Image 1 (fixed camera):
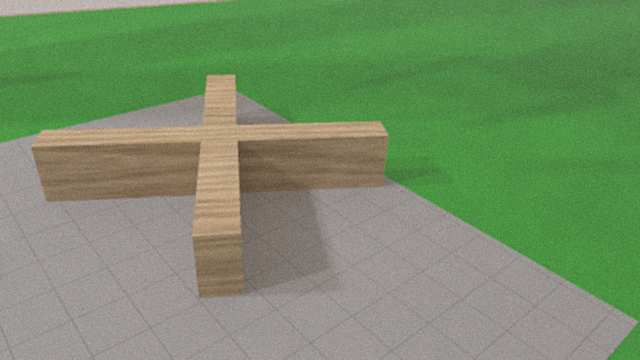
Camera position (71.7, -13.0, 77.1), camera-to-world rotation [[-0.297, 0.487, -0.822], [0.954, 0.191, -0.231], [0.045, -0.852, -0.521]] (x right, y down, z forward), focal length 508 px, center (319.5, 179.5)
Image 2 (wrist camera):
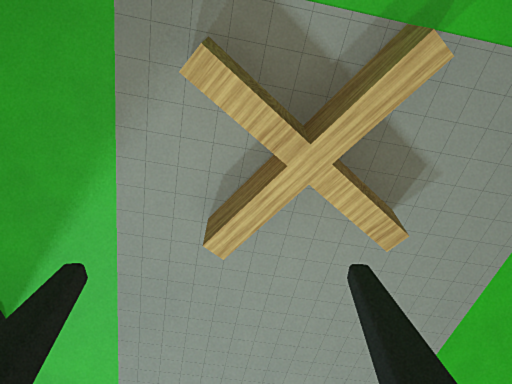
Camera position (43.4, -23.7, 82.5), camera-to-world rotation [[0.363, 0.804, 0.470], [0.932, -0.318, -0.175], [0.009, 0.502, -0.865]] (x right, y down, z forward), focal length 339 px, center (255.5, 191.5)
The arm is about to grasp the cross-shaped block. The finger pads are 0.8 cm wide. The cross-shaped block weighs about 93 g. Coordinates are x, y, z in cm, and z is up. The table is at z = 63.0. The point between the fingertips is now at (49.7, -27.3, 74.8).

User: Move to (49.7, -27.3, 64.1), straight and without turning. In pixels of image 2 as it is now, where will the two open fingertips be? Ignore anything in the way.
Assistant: (165, 140) and (302, 141)

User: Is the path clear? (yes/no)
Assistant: no

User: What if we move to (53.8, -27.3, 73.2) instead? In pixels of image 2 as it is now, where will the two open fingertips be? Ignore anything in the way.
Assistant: (164, 313) and (362, 314)

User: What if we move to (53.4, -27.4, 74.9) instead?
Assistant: (146, 346) and (371, 346)

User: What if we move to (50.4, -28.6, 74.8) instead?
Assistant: (66, 298) and (314, 299)

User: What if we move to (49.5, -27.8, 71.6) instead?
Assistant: (107, 212) and (314, 213)

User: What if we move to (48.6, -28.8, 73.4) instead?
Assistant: (45, 229) and (285, 230)

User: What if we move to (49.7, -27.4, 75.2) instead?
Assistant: (79, 281) and (349, 281)

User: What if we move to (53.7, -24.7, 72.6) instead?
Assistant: (224, 283) and (421, 283)

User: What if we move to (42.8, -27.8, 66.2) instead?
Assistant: (64, 19) and (249, 21)
